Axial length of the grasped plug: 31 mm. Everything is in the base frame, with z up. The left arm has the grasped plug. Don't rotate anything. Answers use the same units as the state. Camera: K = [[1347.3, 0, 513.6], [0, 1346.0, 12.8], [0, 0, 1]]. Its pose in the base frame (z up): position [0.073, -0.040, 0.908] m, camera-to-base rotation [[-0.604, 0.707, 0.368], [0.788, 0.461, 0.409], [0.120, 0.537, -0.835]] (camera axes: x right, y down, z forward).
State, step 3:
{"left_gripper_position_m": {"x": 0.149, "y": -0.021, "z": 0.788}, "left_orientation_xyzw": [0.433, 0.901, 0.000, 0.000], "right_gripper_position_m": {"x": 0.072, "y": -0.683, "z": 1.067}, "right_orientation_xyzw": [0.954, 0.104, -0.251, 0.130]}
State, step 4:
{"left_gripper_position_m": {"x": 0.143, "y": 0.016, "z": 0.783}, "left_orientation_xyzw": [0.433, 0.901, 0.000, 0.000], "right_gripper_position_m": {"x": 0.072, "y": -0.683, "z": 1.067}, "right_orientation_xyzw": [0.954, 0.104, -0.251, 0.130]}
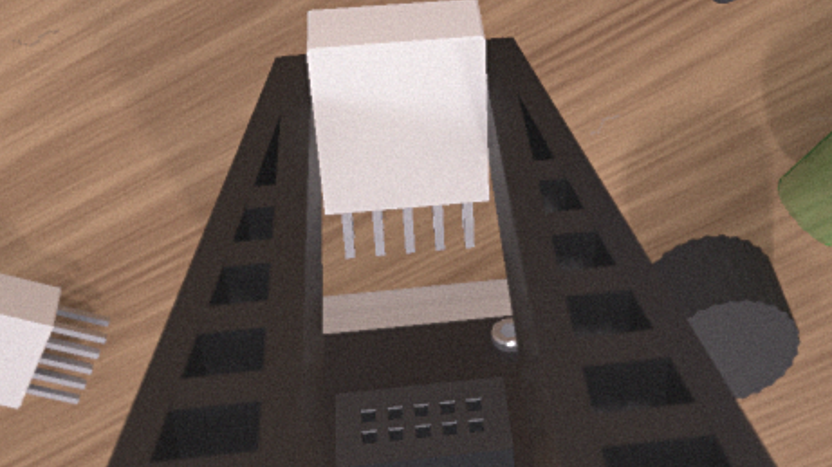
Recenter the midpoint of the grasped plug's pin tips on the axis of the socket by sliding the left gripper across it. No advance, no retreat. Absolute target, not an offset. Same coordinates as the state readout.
{"x": 0.143, "y": 0.016, "z": 0.783}

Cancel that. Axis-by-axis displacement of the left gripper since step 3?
{"x": -0.006, "y": 0.037, "z": -0.005}

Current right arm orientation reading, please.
[0.954, 0.104, -0.251, 0.130]
